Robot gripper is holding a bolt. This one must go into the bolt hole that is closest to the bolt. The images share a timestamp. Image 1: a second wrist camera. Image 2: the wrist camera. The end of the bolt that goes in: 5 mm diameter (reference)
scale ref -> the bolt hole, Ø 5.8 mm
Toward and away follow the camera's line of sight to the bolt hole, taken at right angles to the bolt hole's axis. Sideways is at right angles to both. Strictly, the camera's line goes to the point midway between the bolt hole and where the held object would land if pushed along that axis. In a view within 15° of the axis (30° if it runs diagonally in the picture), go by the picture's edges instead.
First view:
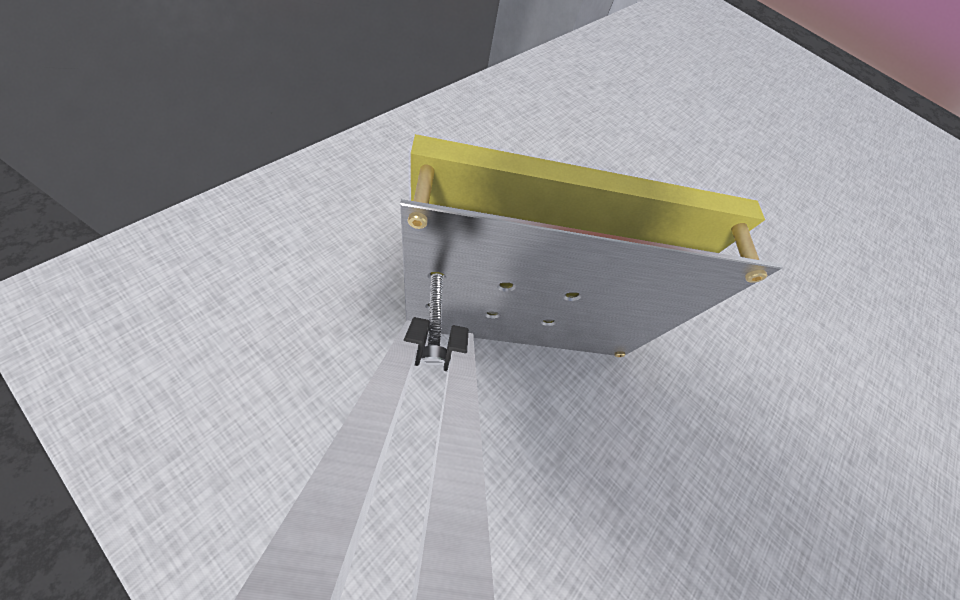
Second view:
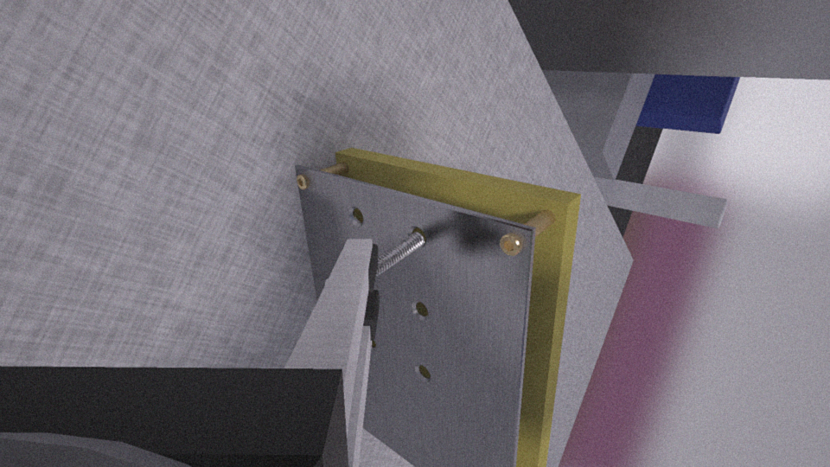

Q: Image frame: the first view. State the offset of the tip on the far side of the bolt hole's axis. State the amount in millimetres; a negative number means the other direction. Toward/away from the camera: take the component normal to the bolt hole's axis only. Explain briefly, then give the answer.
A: The first view: tip at [437, 276], bolt hole at [436, 276]
The second view: tip at [418, 238], bolt hole at [416, 237]
Let g be the gap along the axis, d the offset away from the first view's camera, and s the offset to the right in the first view
s ≈ 0.0 mm
In the first view it looks -0.3 mm out along the axis: 0.86 g + 0.5 d = -0.3
In the second view it looks 0.7 mm across the axis (down is positive): -0.61 d + 0.79 s = 0.7
Solving: g = 0.3 mm, d = -1.1 mm
Answer: -1.1
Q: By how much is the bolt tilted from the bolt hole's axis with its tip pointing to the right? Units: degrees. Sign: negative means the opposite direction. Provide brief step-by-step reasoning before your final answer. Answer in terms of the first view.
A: Tip at [437, 276]
30 mm back along its center line: [433, 347]
If it were straight, that would be at [426, 346]
The difference has a component of 7.2 px to the right
At about 2.74 px/mm, that's 7.2 / 2.74 = 2.6 mm
Its tail end leans asin(2.6 / 30) = 5° that way, so its tip points to the left
Answer: -5
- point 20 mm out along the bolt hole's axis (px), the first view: [430, 321]
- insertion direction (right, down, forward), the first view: [0.07, -0.89, 0.46]
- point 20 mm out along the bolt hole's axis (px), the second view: [373, 261]
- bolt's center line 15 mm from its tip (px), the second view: [386, 260]
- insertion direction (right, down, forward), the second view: [0.65, -0.35, 0.67]
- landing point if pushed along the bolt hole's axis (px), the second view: [419, 238]
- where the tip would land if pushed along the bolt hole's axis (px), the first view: [437, 275]
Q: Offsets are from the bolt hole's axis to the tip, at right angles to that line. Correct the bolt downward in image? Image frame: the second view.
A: No
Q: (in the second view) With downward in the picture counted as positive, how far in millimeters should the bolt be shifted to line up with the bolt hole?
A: -0.7 mm
